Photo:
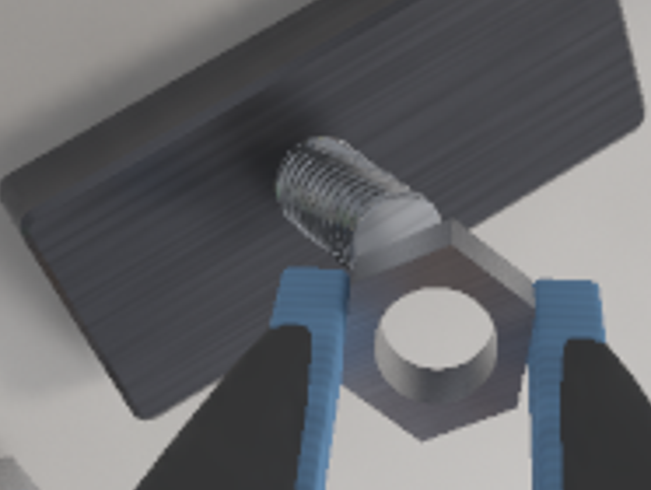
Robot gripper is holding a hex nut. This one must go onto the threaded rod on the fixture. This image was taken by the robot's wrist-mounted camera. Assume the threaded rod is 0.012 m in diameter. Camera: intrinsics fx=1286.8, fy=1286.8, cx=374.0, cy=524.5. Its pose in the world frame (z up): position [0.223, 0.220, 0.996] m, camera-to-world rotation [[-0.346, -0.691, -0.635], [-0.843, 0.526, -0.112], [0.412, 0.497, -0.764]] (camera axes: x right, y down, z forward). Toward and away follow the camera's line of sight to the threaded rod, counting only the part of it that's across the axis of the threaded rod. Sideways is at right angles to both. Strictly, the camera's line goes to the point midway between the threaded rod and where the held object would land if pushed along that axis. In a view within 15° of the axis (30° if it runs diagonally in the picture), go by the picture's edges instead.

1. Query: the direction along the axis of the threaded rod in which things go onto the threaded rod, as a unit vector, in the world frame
[0.00, 0.00, -1.00]
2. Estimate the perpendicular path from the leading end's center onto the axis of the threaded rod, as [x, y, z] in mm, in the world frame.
[6.3, -0.7, 0.0]
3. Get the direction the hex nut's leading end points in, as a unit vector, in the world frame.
[-0.25, -0.40, -0.88]
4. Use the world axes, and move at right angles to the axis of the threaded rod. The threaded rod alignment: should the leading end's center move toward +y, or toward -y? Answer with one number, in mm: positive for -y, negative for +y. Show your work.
Move toward the bottom of the picture ≈ -3.3 mm, along [-0.42, 0.91, 0.00]
Move away from the viewer ≈ -5.4 mm, along [-0.91, -0.42, 0.00]
y: -3.3 × 0.91 + -5.4 × -0.42 = -0.7 mm
Final answer: 0.7
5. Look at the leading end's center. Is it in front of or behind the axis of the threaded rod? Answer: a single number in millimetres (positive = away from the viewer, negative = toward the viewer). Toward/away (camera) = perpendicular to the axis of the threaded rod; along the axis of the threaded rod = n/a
5.4
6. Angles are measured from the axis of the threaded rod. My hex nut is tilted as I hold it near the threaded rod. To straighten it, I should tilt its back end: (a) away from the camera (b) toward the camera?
a
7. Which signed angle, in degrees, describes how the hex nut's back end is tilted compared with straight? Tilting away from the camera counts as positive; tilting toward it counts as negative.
-24°
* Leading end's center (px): (437,314)
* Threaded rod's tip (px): (399,245)
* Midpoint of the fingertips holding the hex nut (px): (438,304)
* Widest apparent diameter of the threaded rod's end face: 104 px
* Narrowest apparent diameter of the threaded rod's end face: 86 px
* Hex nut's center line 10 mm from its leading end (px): (436,346)
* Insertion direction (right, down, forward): [-0.41, -0.50, 0.76]
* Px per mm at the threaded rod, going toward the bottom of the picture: 9.0
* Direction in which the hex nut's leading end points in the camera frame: [0.06, -0.48, 0.88]
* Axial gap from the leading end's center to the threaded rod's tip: 6.5 mm
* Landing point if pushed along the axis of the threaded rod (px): (412,293)
